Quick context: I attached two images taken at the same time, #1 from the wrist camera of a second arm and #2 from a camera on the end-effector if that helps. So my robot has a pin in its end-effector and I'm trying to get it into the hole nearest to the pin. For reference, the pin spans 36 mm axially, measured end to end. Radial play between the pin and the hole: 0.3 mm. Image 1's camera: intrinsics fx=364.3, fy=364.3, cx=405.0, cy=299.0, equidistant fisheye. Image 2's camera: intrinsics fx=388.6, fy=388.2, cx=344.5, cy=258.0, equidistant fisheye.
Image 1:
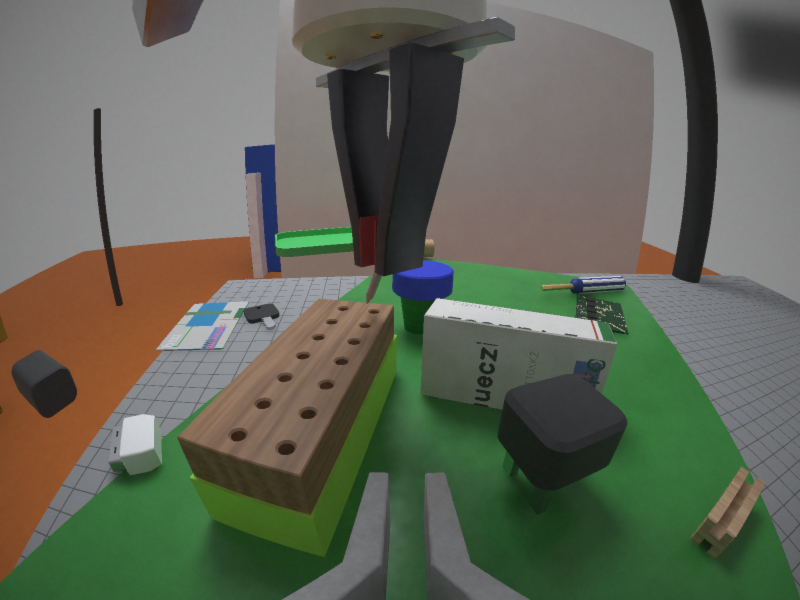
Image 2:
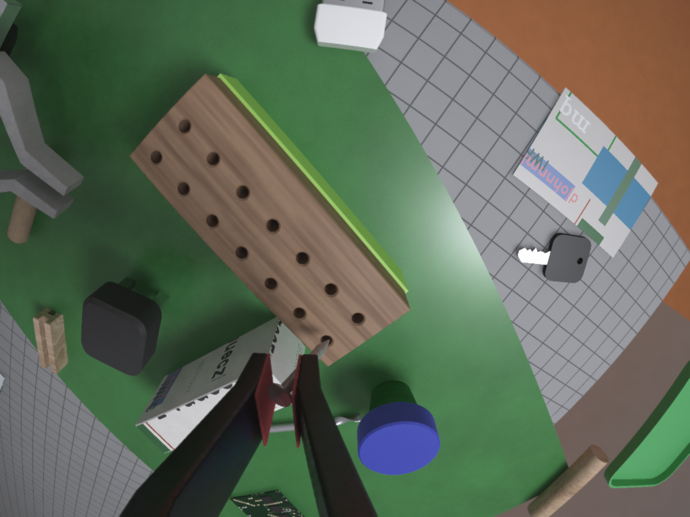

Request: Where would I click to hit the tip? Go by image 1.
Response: (366, 303)
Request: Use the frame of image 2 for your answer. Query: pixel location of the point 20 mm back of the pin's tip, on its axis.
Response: (303, 369)
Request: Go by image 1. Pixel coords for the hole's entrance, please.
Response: (374, 311)
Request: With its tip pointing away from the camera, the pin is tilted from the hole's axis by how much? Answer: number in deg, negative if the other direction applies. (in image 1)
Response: 20
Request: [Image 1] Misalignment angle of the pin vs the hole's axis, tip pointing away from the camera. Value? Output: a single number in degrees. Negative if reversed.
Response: 20
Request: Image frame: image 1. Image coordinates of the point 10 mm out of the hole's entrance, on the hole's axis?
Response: (373, 292)
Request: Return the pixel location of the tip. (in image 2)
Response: (328, 340)
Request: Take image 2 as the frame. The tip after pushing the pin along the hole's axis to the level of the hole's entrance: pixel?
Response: (329, 334)
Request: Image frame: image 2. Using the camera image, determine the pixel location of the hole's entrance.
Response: (326, 341)
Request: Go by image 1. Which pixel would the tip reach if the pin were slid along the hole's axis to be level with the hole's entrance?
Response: (367, 312)
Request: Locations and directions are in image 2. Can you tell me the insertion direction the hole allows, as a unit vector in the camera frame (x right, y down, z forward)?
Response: [0.00, -0.35, 0.94]
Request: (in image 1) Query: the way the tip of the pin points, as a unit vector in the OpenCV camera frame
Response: [-0.33, 0.73, 0.60]
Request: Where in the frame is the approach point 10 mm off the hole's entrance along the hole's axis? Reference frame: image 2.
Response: (325, 355)
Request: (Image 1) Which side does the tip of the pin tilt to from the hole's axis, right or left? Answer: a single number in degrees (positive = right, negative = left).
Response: -16
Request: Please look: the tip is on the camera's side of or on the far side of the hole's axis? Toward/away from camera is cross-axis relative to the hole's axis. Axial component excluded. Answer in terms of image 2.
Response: Camera's side
